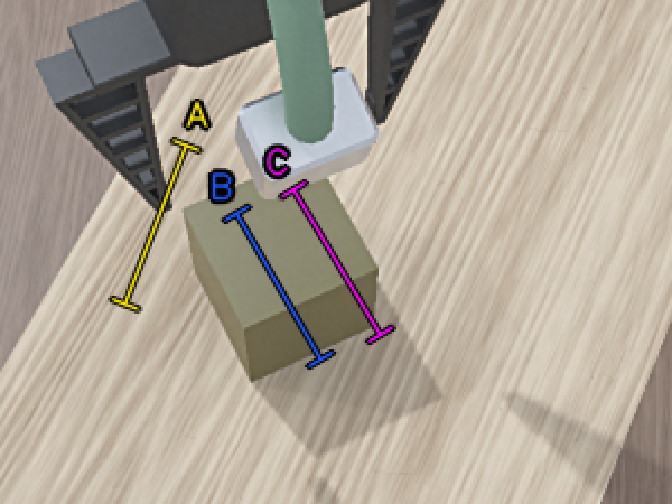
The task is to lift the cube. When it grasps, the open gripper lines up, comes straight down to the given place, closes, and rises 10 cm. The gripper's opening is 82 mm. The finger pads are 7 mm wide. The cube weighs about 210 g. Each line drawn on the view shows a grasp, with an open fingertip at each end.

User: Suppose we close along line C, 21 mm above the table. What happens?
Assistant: It's held firmly, and lifts cleanly.
